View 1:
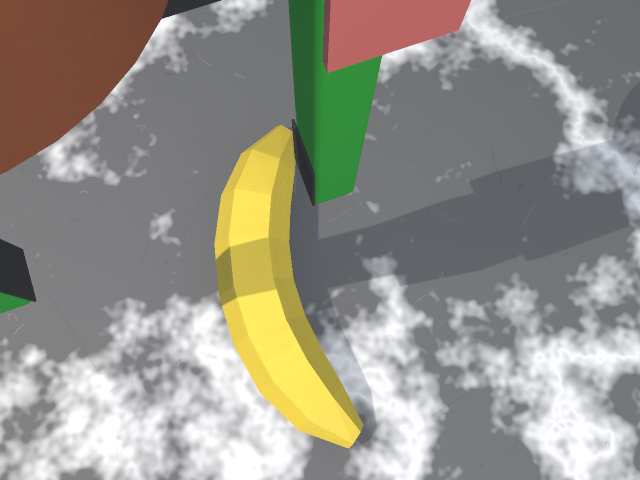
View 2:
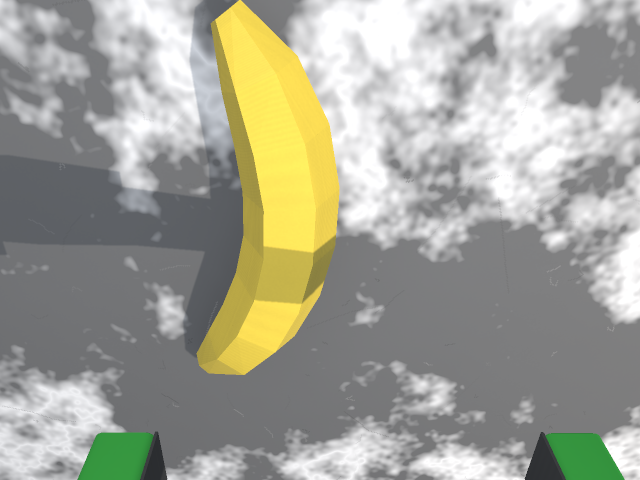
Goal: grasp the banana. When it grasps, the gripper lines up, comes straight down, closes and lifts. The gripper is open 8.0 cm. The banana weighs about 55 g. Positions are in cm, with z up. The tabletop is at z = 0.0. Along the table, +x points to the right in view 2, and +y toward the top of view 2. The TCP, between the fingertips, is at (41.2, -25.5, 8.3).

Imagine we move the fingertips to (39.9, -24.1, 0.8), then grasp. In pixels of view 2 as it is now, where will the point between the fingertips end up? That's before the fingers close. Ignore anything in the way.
(296, 230)

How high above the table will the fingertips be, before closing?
0.8 cm

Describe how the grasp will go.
It's held firmly, and lifts cleanly.

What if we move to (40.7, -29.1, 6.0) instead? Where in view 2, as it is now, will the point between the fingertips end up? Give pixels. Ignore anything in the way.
(324, 467)

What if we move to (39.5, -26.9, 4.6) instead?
(280, 377)
